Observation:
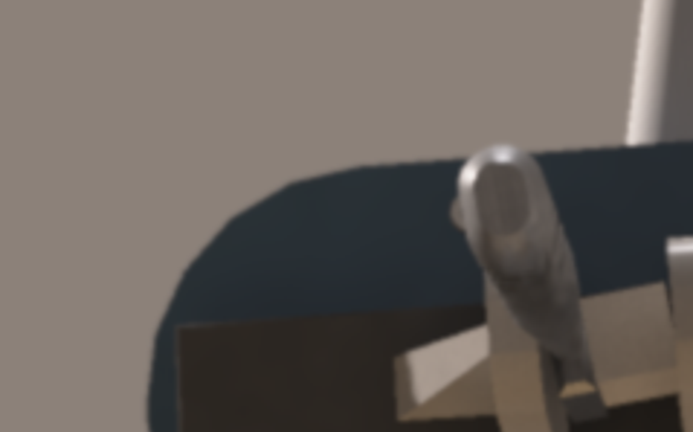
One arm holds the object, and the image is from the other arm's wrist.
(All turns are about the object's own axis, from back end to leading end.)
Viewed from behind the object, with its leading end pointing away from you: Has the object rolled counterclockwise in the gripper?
no
